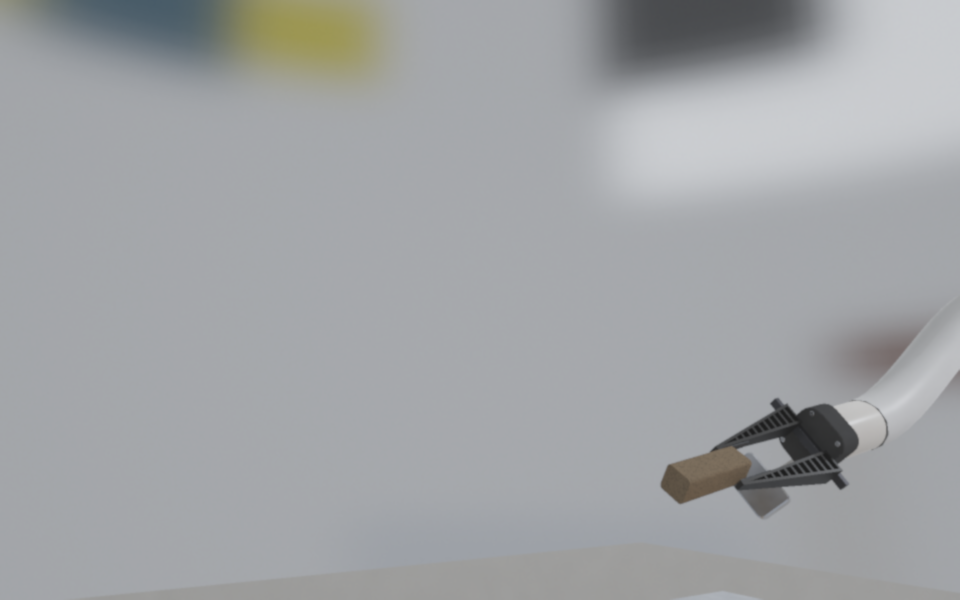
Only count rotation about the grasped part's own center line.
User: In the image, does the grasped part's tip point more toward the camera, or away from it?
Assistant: toward

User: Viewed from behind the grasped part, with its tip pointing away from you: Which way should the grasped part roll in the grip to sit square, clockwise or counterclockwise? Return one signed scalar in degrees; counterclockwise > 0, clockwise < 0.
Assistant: 20

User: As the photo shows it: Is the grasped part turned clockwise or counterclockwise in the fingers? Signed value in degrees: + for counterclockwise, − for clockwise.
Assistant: 20

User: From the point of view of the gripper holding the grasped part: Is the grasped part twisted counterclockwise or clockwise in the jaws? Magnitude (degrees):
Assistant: clockwise, 20°
